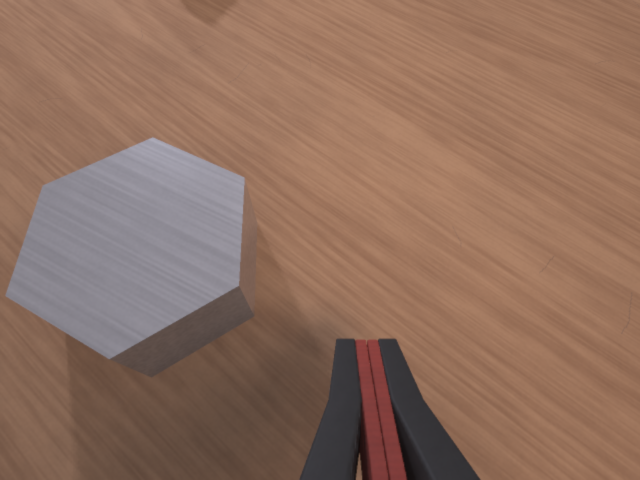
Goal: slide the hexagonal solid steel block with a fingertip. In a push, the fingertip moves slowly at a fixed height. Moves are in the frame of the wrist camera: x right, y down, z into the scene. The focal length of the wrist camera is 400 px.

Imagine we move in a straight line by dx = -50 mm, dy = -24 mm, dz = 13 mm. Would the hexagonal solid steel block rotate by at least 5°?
No.

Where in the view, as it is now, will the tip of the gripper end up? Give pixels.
[170, 259]

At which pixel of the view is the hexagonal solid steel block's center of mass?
[152, 253]

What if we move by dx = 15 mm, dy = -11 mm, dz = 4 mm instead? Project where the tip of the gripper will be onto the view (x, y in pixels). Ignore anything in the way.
[425, 314]

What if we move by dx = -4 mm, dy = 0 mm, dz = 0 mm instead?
[347, 364]

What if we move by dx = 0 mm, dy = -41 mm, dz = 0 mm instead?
[365, 185]
